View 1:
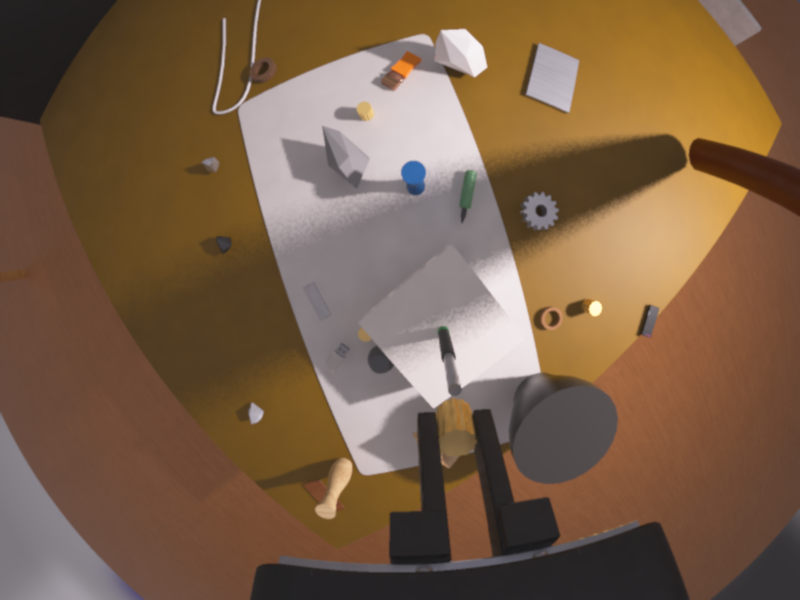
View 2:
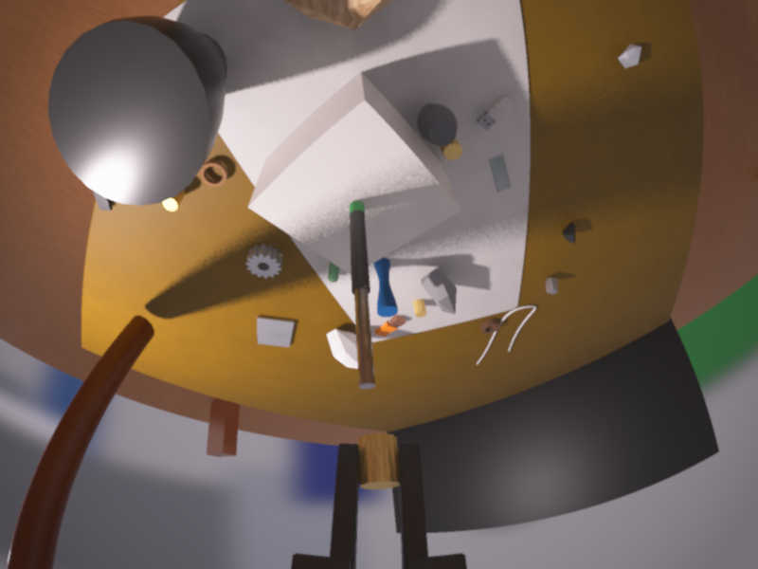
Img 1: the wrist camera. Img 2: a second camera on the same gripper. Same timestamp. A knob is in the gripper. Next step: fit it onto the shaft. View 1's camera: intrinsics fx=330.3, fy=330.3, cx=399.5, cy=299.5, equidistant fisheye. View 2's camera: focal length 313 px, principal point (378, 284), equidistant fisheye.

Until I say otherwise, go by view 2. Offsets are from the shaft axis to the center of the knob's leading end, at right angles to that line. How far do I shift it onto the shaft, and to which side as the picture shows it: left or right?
2.4 mm to the left
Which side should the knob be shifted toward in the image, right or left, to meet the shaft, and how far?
Left, 2.4 mm
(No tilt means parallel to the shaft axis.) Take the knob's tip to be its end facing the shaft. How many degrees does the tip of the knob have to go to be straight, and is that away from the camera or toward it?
11.5°, toward the camera
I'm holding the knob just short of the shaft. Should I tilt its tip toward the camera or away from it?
Toward the camera.
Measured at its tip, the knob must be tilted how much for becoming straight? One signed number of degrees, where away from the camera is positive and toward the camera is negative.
-11.5°
